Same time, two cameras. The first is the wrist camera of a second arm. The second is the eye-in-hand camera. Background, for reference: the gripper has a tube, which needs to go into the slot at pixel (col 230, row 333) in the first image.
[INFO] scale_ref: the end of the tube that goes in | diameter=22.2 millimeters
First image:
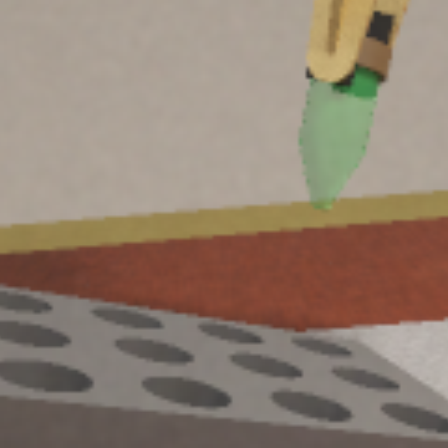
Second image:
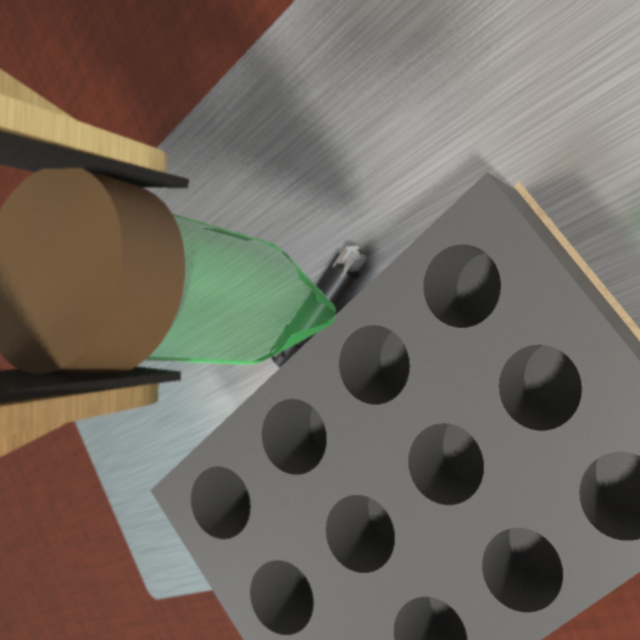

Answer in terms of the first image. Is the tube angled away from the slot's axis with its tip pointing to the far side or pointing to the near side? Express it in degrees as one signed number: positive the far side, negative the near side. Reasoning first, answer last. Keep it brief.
If it were straight, the tube would be seen about 87° from end-on
It's seen about 94° from end-on
Its rear end leans 94 - 87 = 7° to the far side, so its tip points to the near side
Answer: -7
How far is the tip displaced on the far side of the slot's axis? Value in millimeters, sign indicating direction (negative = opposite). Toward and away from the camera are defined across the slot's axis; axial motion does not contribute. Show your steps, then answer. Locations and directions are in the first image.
The first image: tip at (319,208), slot at (230,333)
The second image: tip at (324,314), slot at (373,364)
Let g be the gap along the axis, d the offset away from the first image's camera, and s the offset to the right in the first image
s ≈ 19.5 mm
In the first image it looks 47.3 mm out along the axis: 0.98 g + 0.21 d - 0.01 s = 47.3
In the second image it looks -11.9 mm across the axis (down is positive): -0.99 d - 0.13 s = -11.9
Solving: g = 46.4 mm, d = 9.5 mm
Answer: 9.5
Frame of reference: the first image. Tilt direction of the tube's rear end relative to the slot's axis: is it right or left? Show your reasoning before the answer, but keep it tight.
Tip at (319,208)
30 mm back along its center line: (337,117)
If it were straight, that would be at (342,117)
The difference has a component of 3.6 px left
At about 3.06 px/mm, that's 3.6 / 3.06 = 1.2 mm
Its rear end leans asin(1.2 / 30) = 2° that way, so its tip points right
Answer: left
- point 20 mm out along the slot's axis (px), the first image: (243,275)
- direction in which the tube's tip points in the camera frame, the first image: [-0.20, 0.97, 0.15]
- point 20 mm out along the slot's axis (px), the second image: (332,371)
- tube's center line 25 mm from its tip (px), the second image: (227,297)
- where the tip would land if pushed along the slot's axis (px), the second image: (424,314)
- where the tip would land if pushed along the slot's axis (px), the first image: (287,341)
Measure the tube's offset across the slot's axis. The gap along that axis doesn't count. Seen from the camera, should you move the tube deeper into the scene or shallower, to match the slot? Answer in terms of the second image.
Deeper
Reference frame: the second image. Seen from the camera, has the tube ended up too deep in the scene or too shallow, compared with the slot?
Too shallow
